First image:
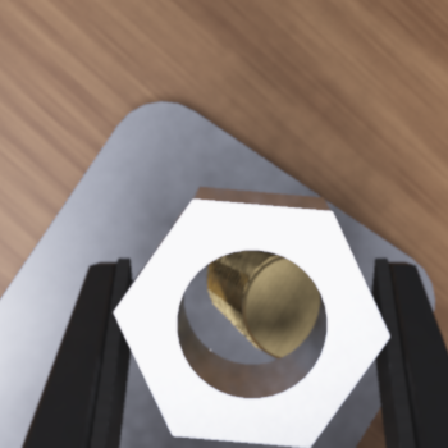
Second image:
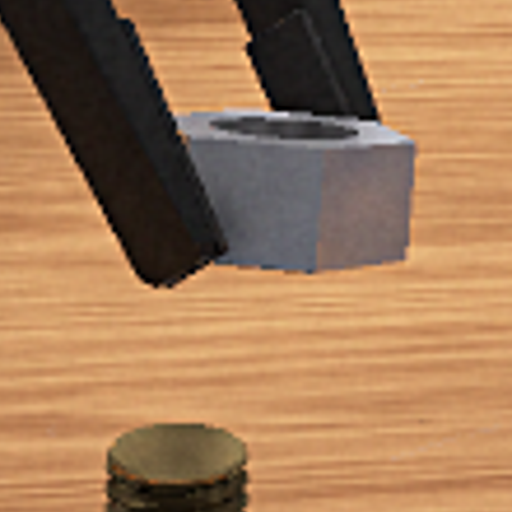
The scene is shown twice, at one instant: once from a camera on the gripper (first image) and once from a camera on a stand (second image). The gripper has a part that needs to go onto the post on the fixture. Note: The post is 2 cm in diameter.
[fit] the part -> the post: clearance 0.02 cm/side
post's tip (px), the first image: [295, 308]
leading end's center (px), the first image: [252, 297]
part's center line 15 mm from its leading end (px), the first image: [252, 321]
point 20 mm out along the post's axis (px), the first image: [322, 325]
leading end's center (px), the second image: [275, 249]
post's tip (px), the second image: [178, 448]
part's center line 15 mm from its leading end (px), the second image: [283, 142]
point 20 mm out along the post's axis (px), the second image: [181, 314]
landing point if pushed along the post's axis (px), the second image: [269, 431]
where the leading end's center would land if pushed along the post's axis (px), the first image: [225, 277]

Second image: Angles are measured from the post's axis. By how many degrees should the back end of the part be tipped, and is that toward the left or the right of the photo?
2.5°, toward the left.

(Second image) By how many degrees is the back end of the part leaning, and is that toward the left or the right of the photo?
2.5°, toward the right.

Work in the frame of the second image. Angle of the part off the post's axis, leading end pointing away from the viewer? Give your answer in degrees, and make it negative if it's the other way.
-10.7

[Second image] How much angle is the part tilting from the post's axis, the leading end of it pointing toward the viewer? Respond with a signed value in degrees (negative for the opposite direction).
10.7

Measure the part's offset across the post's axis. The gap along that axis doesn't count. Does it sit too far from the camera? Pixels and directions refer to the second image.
Yes.

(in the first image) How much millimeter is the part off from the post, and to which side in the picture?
12.7 mm to the left
